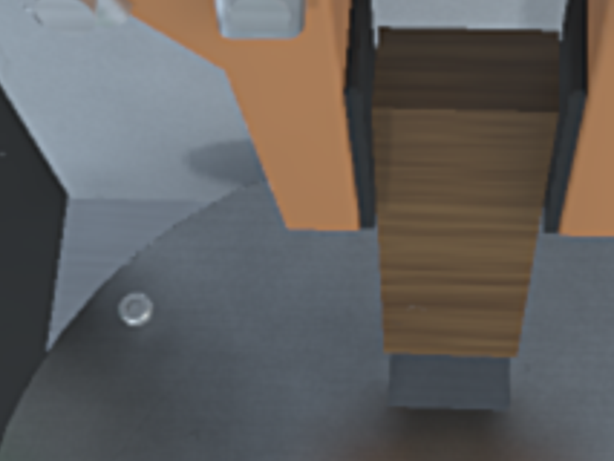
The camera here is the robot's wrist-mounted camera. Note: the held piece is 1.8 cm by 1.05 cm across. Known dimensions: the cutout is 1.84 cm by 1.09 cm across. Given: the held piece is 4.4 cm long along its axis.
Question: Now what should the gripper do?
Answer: Tilt the held piece's back end 8° to the near side, pivoting on its tip. Shift the held piece 1 mm to the near side. Then guide it straight in.
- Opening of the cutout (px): (449, 374)
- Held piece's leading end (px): (451, 321)
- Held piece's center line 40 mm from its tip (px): (464, 101)
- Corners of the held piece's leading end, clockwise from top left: (388, 287), (518, 291), (517, 357), (383, 352)
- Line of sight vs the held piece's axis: 33°
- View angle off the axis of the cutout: 23°
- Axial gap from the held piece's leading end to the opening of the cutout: 16 mm
